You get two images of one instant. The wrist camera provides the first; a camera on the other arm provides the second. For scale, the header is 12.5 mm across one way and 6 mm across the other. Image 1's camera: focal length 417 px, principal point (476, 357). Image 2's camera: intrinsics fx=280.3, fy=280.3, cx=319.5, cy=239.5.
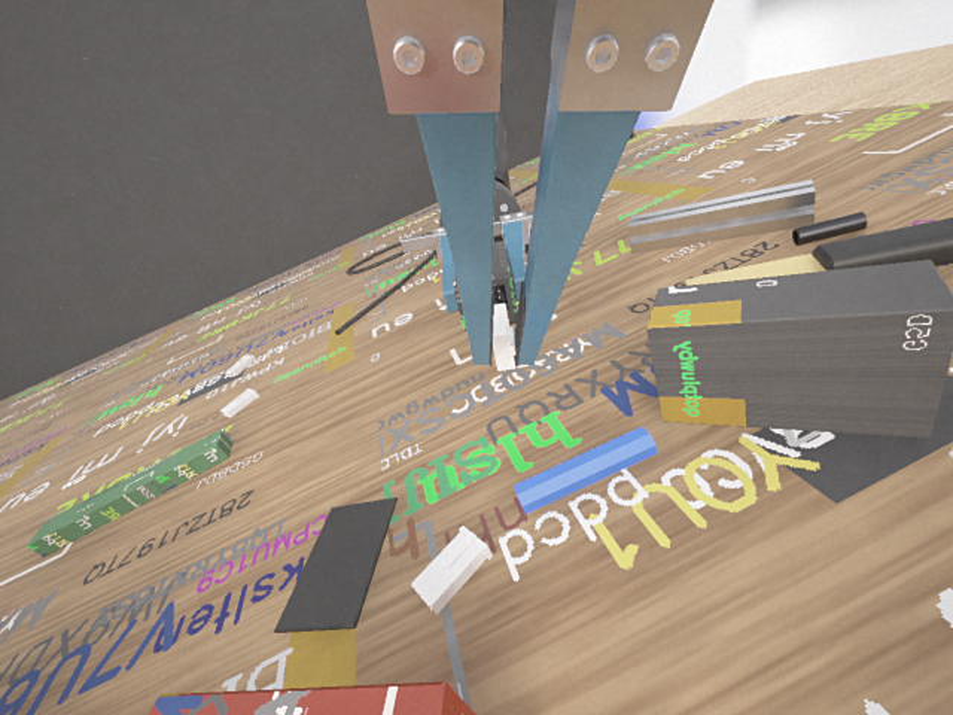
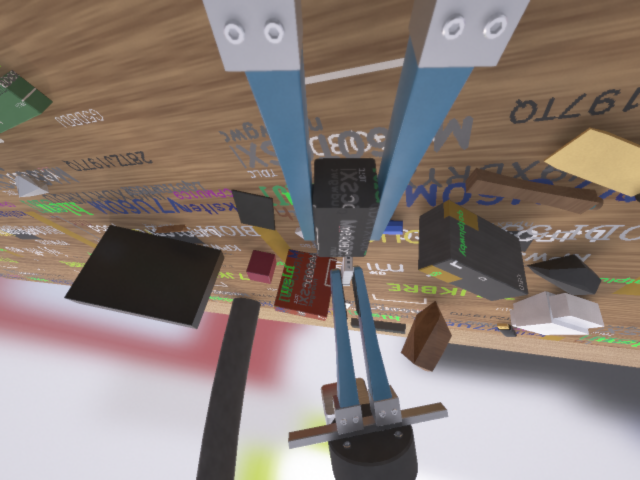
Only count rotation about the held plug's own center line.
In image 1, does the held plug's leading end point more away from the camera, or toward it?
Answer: Away

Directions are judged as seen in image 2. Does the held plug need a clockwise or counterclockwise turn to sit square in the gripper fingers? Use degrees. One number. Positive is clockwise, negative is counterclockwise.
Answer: -11
